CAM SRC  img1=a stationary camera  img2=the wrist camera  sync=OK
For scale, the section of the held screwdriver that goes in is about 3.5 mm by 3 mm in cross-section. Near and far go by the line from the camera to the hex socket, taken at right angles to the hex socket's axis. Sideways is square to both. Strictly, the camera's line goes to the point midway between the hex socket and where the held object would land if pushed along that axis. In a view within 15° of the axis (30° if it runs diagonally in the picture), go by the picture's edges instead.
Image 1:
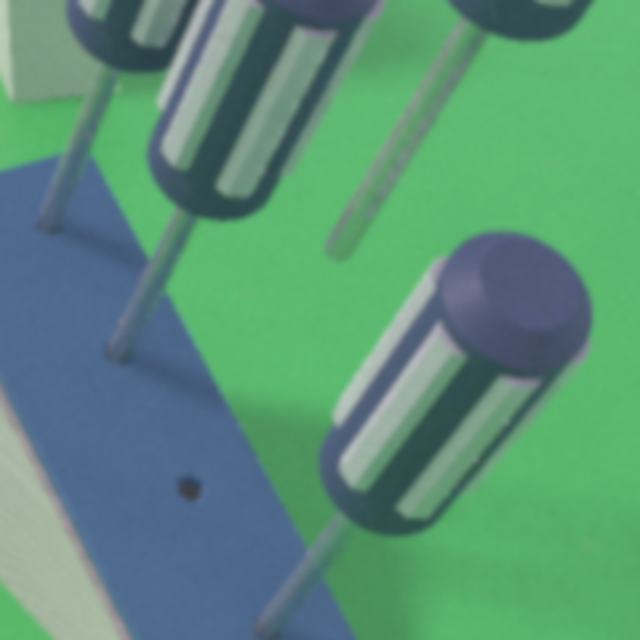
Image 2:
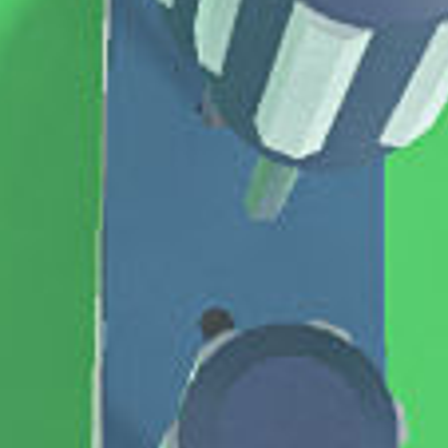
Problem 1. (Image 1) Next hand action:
It's lined up and straight, so push it straight in.

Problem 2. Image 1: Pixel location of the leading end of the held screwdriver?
(337, 251)

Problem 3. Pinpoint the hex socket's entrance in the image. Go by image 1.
(191, 488)

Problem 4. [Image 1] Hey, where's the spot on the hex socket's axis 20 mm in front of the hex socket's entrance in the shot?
(232, 420)

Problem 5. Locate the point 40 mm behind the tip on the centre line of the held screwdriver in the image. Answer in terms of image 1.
(465, 42)

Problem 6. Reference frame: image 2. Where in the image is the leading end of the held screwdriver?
(263, 203)

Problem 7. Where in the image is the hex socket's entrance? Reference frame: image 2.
(216, 322)

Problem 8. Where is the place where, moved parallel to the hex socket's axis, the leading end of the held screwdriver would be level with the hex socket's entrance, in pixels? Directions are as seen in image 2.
(216, 321)

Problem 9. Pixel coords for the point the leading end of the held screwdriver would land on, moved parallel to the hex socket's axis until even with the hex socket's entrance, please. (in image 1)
(191, 489)
